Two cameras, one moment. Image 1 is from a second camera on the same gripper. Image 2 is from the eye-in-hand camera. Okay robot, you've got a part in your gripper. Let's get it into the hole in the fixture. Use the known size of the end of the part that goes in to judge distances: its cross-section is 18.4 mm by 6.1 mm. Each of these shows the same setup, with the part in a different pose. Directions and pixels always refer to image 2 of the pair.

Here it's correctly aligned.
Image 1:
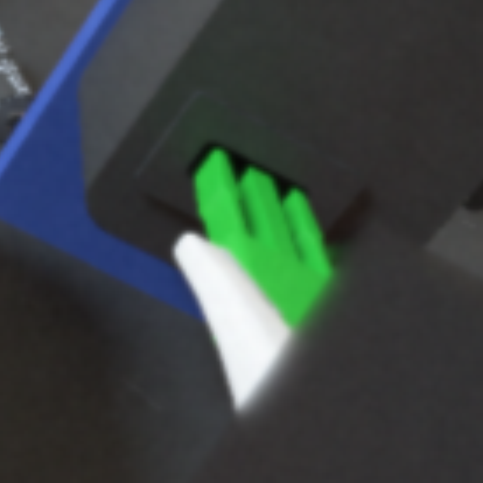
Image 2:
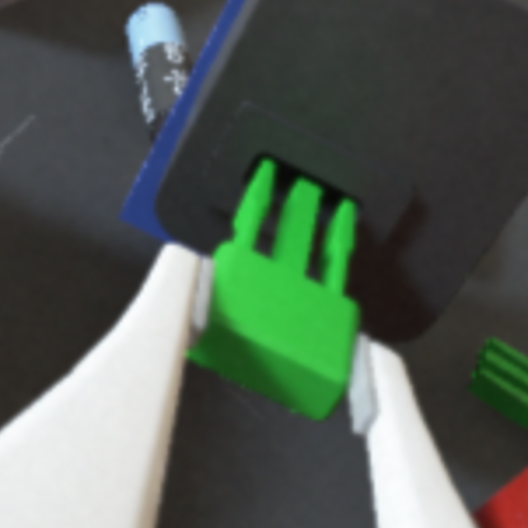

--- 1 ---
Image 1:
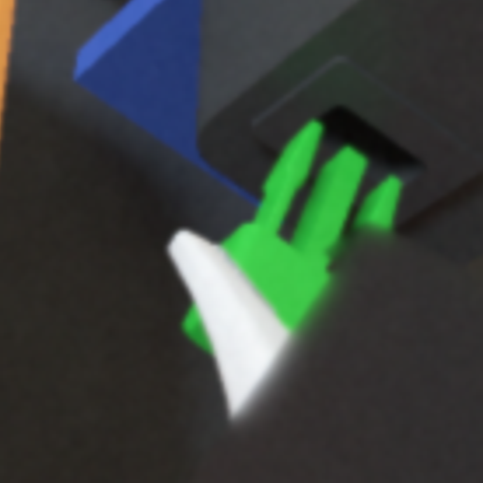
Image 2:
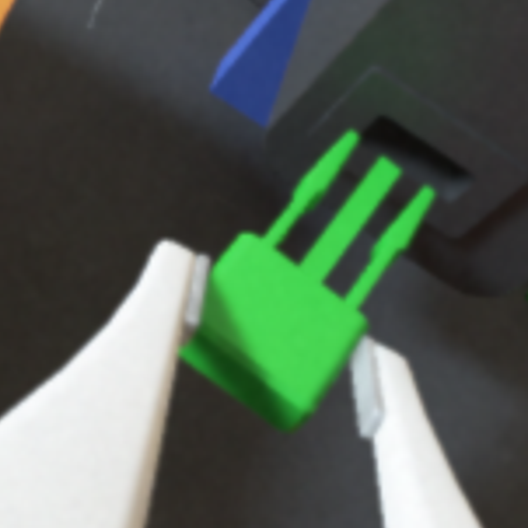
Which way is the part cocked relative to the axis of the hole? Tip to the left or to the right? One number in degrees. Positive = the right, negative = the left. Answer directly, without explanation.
15.8

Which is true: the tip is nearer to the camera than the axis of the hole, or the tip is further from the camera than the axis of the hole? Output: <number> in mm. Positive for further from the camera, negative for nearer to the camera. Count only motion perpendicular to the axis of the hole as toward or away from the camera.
-2

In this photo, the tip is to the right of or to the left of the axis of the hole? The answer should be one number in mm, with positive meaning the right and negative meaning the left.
-5

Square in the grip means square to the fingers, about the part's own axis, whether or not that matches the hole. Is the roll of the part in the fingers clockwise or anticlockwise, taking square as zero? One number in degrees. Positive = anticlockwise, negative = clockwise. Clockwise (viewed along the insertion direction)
0.4

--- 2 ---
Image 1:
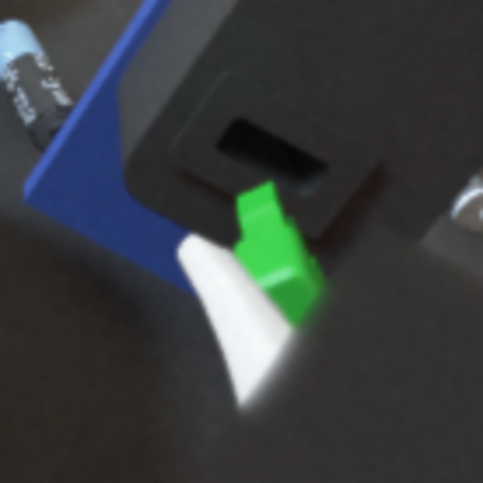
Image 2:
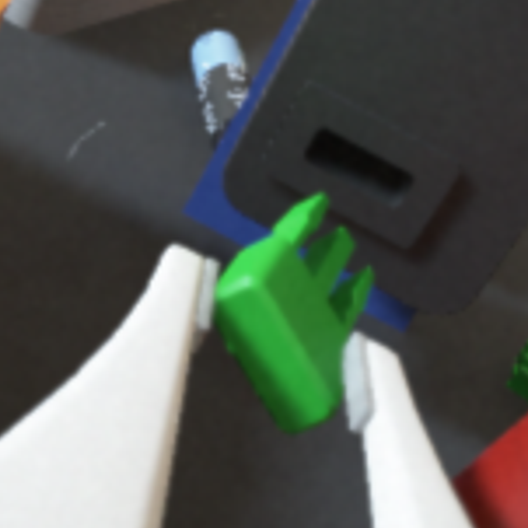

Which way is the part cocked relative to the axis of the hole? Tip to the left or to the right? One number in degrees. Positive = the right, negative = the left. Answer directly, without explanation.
4.9

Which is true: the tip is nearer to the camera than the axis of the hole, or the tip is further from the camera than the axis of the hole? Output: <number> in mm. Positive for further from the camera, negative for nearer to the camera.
4

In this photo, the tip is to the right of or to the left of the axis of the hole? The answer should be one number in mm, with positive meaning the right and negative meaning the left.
-1

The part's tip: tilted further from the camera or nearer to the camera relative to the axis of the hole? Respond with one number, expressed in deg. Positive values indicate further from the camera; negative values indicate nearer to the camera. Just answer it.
6.0

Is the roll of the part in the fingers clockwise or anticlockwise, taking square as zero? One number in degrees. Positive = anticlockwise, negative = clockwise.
-30.2

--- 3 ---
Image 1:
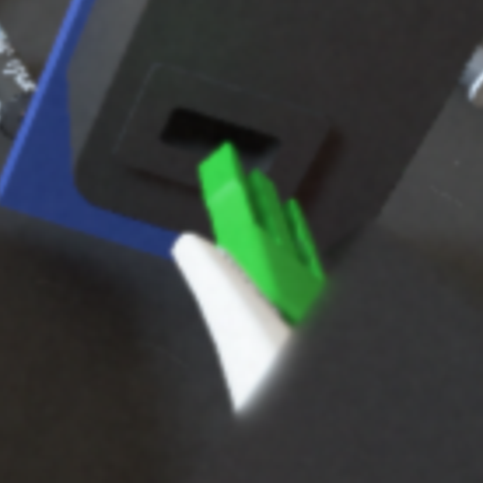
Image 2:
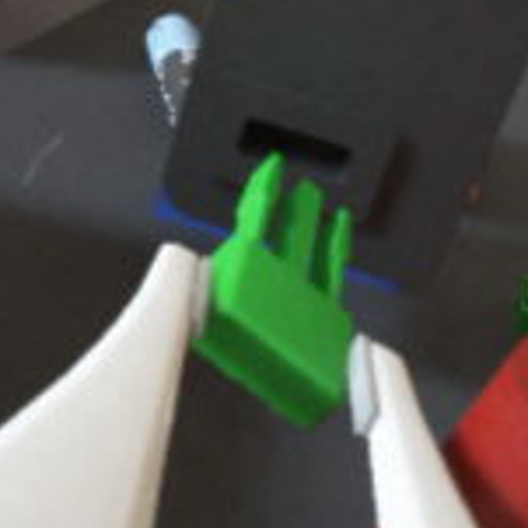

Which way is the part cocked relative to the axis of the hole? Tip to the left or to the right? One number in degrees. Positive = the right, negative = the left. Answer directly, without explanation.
0.0

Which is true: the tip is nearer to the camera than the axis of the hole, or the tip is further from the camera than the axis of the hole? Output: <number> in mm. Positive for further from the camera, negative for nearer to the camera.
0

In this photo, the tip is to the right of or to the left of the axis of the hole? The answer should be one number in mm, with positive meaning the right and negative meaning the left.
3

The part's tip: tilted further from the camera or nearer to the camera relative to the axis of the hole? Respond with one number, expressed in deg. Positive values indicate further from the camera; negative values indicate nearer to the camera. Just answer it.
0.0

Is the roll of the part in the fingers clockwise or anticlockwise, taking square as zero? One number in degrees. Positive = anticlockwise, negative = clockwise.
-13.5
